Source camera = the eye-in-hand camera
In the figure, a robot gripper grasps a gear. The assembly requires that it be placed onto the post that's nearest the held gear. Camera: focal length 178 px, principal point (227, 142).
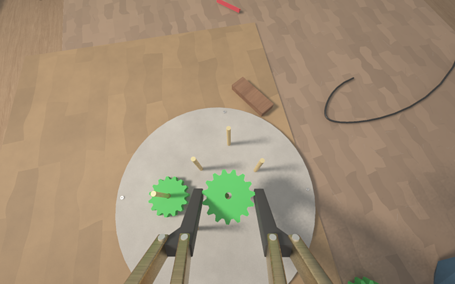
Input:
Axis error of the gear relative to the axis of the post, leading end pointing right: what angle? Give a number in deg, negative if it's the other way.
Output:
1
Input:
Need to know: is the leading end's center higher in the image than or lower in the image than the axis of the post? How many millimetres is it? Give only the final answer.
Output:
0 mm
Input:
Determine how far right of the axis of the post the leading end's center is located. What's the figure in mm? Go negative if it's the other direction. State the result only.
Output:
2
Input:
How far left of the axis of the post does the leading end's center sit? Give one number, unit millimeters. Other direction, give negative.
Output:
-2
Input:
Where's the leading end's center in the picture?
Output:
(228, 195)
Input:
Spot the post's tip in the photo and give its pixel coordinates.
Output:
(226, 195)
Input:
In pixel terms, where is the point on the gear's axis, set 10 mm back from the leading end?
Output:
(228, 195)
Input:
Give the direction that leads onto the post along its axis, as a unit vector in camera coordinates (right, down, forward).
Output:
[0.02, 0.34, 0.94]
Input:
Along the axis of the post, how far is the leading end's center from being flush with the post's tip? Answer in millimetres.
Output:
Hard to tell when looking along the axis: about 0 to 8 mm. A side view would help.
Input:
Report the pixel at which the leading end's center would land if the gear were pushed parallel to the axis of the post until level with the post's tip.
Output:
(228, 195)
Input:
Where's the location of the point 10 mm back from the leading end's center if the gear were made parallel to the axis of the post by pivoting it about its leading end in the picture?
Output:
(228, 195)
